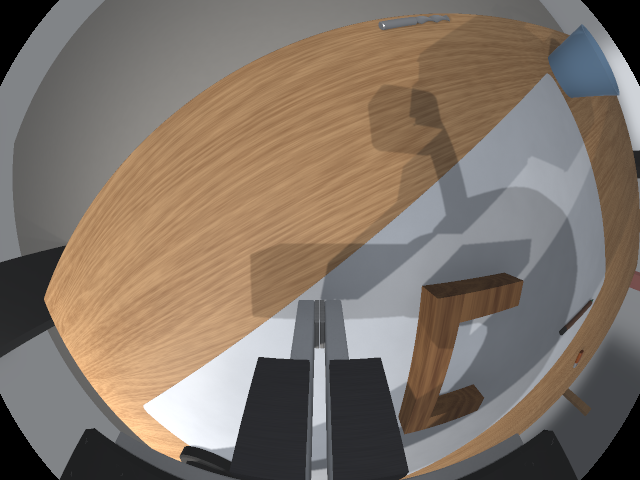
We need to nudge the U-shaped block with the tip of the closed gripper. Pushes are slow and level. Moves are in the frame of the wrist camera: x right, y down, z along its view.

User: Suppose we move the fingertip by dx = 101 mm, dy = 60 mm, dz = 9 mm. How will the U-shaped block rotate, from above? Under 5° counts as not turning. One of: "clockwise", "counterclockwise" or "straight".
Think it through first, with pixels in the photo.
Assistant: The push goes from [319, 313] to [451, 371].
In the photo, it goes mostly right.
The center of mass is at [447, 367].
The push's line passes through the center of mass.
Pushing right, through the center of mass, slides it with almost no turn.
Answer: straight
